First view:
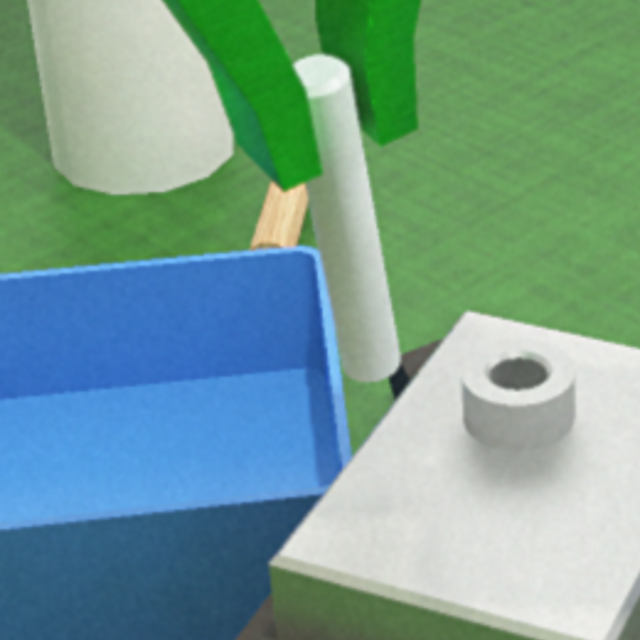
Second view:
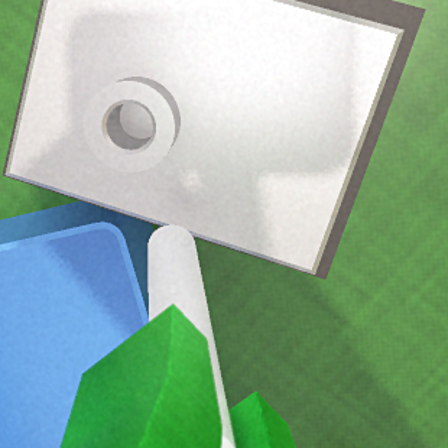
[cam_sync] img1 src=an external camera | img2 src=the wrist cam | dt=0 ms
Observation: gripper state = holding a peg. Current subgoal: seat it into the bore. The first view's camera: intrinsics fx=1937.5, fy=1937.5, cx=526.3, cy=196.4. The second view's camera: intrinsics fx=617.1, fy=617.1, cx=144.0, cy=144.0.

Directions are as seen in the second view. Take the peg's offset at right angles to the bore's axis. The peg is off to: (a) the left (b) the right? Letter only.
b
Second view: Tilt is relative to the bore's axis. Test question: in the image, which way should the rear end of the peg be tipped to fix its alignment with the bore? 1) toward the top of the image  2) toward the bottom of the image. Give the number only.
1
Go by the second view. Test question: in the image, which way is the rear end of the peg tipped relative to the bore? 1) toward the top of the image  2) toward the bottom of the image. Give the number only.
2
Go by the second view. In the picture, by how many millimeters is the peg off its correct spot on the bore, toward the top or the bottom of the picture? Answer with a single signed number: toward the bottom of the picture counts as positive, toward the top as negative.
+29 mm
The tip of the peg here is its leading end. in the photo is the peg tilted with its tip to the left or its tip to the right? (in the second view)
left
